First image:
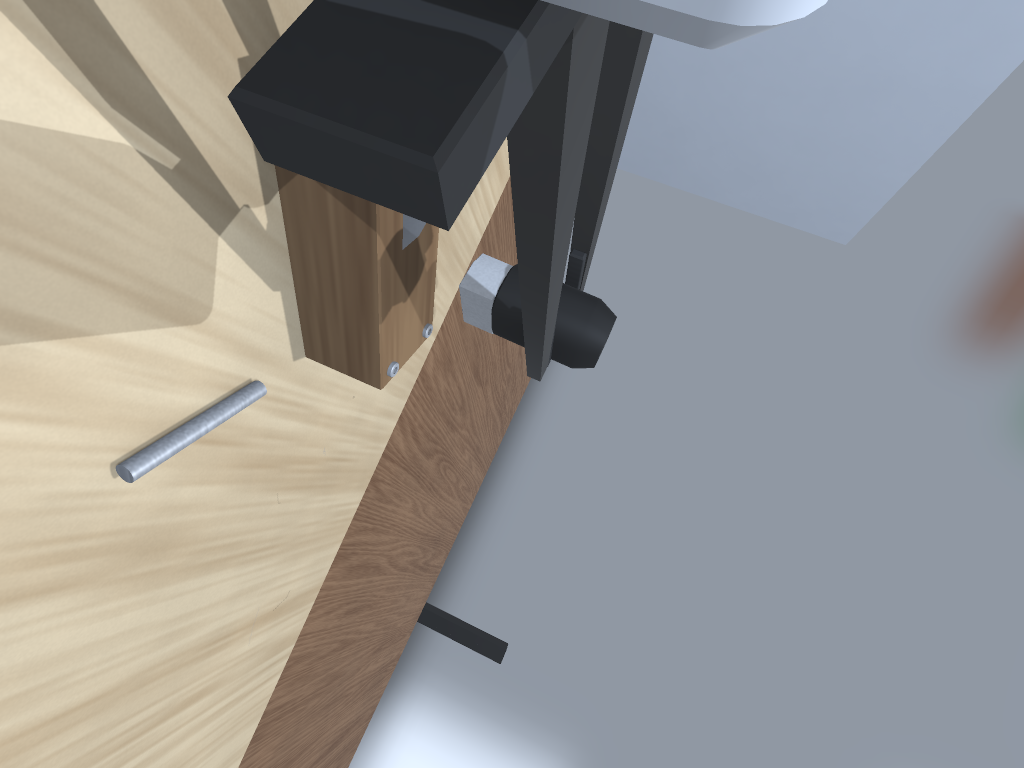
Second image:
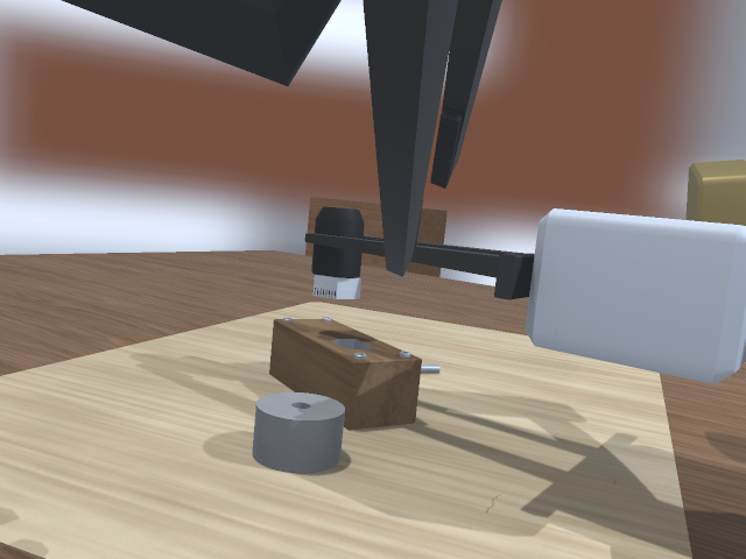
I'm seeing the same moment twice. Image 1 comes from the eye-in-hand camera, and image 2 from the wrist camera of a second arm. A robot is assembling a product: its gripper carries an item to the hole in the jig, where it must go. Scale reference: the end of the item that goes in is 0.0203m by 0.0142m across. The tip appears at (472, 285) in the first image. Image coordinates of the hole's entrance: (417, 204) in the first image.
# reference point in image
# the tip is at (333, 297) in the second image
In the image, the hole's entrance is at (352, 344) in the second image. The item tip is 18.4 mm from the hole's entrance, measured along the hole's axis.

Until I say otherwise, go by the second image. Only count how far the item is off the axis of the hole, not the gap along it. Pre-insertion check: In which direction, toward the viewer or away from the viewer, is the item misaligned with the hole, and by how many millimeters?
Away from the viewer, 17 mm
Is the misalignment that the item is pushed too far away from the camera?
Yes
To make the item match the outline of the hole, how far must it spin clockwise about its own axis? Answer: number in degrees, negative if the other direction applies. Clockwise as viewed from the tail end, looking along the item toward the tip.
+23.6
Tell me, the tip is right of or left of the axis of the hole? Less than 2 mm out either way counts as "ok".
Left
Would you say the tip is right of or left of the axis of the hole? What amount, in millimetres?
Left, 11 mm
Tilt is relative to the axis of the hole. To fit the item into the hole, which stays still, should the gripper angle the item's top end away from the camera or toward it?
Angle the top end 2.1 degrees toward the camera.
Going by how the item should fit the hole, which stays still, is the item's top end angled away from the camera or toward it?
The top end is angled 2.1 degrees away from the camera.
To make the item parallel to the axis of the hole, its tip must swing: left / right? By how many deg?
Left, 0.9 degrees
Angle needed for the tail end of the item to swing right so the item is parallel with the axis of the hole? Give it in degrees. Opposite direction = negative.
+0.9
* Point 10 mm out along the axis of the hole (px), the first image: (450, 216)
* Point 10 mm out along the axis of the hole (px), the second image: (354, 322)
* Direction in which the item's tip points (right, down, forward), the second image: [-0.08, 0.99, 0.08]
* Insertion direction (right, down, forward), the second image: [-0.10, 0.99, 0.12]
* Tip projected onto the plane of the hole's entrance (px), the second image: (330, 334)
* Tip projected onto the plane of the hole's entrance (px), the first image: (416, 264)
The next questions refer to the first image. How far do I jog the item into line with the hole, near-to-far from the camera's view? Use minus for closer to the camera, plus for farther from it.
-12 mm
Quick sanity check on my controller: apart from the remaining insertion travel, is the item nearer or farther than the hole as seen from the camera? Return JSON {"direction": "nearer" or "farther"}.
{"direction": "farther"}
